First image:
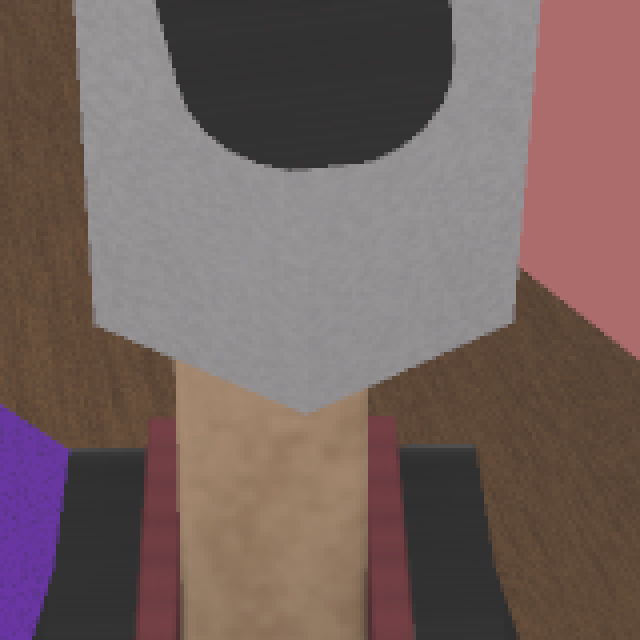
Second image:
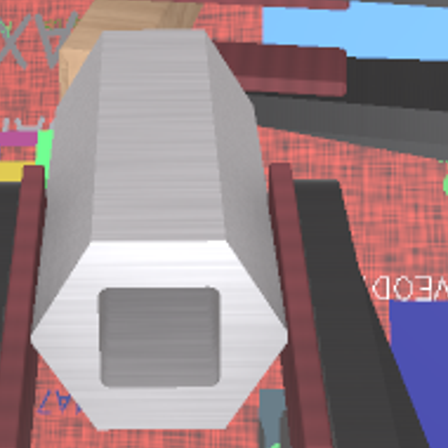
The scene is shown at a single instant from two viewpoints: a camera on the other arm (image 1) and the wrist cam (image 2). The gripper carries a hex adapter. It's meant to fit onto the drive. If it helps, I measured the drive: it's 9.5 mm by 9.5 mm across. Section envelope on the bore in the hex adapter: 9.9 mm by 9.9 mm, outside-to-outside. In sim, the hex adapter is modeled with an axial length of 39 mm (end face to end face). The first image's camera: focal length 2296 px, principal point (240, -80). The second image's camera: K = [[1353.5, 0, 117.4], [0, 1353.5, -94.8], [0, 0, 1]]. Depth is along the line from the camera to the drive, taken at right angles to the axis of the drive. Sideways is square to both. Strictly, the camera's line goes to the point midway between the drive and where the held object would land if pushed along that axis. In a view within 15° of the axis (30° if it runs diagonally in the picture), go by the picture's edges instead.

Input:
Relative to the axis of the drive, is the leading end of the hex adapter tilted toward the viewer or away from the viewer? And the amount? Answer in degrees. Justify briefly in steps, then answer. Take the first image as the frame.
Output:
If it were straight, the hex adapter would be seen about 62° from end-on
It's seen about 47° from end-on
Its tail end leans 62 - 47 = 15° toward the viewer, so its leading end points away from the viewer
So: 15° away

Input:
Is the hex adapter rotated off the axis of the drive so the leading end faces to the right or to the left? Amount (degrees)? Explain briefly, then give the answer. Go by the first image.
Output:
Leading end at (300, 244)
10 mm back along its center line: (302, 77)
If it were straight, that would be at (299, 46)
The difference has a component of 2.4 px to the right
At about 22.57 px/mm, that's 2.4 / 22.57 = 0.1 mm
Its tail end leans asin(0.1 / 10) = 1° that way, so its leading end points to the left
So: 1° left

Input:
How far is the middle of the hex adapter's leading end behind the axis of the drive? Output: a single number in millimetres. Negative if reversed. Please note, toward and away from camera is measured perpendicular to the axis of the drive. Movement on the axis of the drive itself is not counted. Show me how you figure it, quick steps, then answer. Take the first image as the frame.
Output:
The first image: leading end at (300, 244), drive at (269, 224)
The second image: leading end at (154, 106), drive at (95, 96)
Let g be the gap along the axis, d the offset away from the first image's camera, and s the offset to the right in the first image
s ≈ 1.5 mm
In the first image it looks -1.0 mm out along the axis: 0.88 g + 0.47 d = -1.0
In the second image it looks 6.1 mm across the axis (right is positive): -0.88 d - 0.47 s = 6.1
Solving: g = 3.0 mm, d = -7.7 mm
So: -7.7

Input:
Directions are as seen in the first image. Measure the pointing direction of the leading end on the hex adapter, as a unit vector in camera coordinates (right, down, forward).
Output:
[0.01, 0.82, 0.58]

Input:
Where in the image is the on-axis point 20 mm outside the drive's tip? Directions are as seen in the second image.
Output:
(37, 191)

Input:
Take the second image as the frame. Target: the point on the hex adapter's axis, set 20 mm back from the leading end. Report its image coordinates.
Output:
(156, 208)

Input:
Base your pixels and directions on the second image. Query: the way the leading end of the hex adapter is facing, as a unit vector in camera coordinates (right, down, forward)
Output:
[0.01, -0.35, 0.94]

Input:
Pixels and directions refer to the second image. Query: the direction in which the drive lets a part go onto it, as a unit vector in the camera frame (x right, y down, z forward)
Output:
[0.27, -0.35, 0.90]

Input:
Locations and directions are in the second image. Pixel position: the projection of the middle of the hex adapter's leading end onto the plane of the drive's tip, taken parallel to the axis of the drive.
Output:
(161, 92)

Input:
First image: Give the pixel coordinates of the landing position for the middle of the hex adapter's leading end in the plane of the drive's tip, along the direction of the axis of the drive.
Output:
(301, 301)

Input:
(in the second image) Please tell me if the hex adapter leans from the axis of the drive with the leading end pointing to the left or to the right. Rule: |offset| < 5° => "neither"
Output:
Left

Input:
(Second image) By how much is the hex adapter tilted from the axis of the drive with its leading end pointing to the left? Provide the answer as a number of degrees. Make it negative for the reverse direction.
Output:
13
